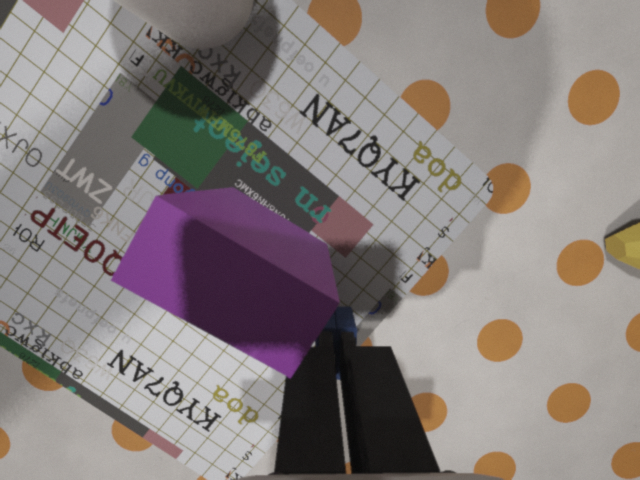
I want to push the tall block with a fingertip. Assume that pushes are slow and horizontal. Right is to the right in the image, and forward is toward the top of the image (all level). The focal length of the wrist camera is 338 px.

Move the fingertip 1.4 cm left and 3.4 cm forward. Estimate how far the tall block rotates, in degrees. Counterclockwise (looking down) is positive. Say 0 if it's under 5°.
31

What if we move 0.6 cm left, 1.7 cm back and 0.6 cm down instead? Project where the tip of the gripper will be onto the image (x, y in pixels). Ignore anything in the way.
(320, 355)
